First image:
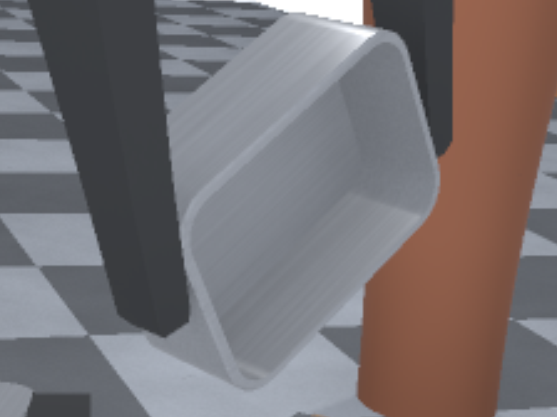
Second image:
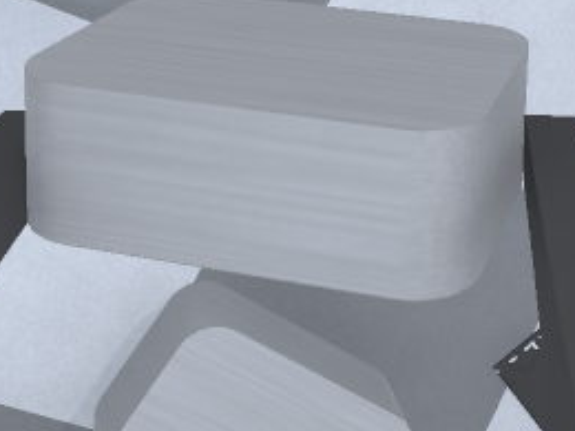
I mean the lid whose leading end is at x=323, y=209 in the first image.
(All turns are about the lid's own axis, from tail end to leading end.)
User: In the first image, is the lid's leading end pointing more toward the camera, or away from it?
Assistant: Toward

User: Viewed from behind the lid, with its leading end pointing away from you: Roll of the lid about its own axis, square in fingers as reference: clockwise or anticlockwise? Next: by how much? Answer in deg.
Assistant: Clockwise, 14.0°

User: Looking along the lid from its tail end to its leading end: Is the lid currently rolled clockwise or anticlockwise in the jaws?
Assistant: Clockwise
